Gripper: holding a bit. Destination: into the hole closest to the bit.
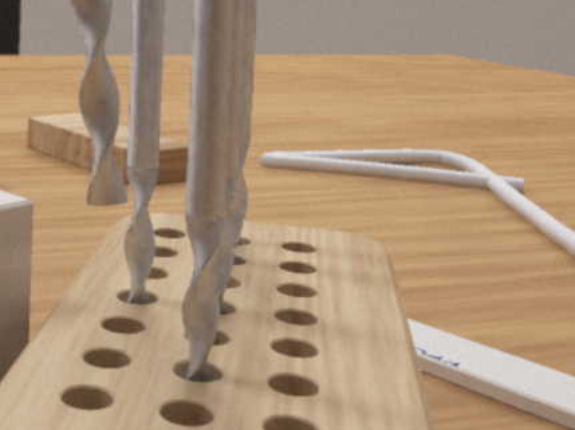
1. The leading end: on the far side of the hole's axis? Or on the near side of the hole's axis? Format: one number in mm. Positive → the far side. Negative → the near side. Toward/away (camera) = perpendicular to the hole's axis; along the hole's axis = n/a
-0.1

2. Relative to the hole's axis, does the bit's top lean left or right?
Left

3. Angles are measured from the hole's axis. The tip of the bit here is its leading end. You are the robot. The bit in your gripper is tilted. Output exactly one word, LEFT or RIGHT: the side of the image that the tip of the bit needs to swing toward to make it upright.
LEFT

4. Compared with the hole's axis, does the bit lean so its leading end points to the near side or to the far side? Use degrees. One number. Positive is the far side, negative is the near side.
4

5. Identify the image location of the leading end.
(107, 203)

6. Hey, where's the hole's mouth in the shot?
(87, 396)

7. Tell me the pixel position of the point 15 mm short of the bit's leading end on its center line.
(97, 83)

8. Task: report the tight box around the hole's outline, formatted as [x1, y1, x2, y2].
[61, 385, 113, 409]

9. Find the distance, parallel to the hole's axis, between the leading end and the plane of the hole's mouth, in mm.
24.6 mm

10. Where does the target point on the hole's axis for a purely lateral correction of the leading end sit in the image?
(94, 202)

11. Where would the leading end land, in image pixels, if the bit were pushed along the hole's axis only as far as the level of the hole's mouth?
(100, 398)
